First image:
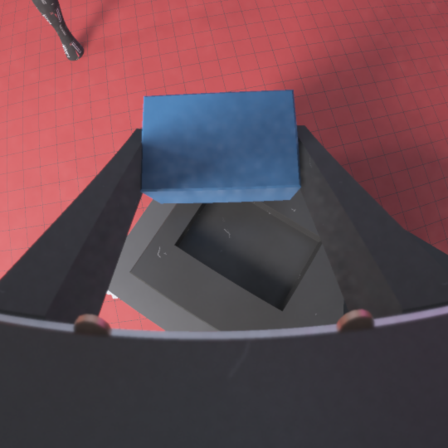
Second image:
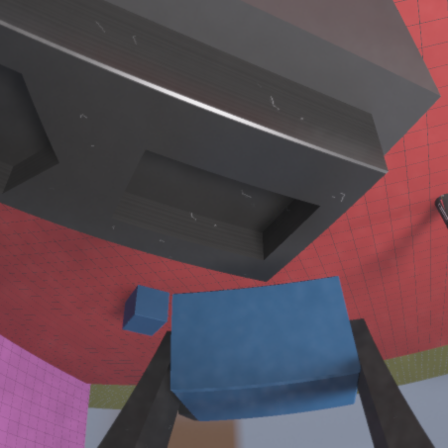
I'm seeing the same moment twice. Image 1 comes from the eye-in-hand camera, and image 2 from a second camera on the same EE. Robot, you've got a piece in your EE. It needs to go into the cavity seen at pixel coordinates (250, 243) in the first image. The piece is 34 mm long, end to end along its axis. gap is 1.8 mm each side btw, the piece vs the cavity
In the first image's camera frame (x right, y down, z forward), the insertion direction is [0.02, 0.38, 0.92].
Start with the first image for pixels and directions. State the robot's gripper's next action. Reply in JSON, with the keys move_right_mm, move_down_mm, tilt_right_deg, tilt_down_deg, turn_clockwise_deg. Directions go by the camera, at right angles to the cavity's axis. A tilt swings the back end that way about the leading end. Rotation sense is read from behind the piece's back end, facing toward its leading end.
{"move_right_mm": 11.7, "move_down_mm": 32.2, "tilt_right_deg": 3, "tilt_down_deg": -5, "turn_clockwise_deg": 33}
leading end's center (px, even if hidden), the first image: (223, 161)
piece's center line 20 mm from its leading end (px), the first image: (221, 149)
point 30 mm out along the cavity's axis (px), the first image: (255, 235)
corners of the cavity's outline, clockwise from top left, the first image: (219, 176), (324, 239), (282, 311), (174, 244)
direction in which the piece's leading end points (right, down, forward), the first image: [0.07, 0.30, 0.95]
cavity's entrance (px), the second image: (212, 214)
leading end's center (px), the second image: (260, 310)
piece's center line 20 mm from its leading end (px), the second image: (266, 362)
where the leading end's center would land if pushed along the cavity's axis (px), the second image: (258, 262)
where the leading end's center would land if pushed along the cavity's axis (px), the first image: (223, 174)
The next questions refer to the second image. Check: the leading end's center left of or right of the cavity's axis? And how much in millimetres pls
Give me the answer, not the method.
15.5 mm right
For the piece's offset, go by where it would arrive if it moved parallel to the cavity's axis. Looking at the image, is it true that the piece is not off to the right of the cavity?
No
